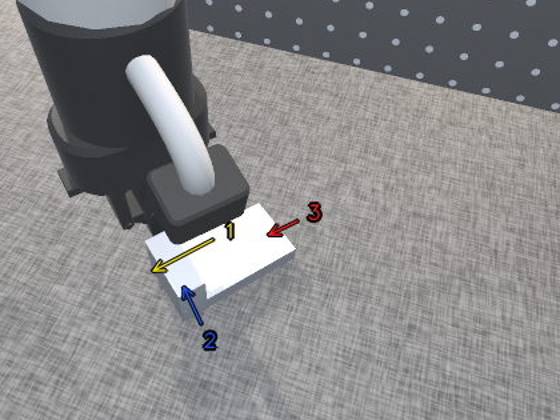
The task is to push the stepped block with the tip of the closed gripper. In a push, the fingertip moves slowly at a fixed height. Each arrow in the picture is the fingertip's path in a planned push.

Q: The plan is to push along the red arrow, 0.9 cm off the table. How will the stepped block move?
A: It slides along with almost no turn.

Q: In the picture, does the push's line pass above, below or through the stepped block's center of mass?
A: Through it

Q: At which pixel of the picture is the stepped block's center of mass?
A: (211, 261)

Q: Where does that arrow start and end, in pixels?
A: From (297, 221) to (269, 234)
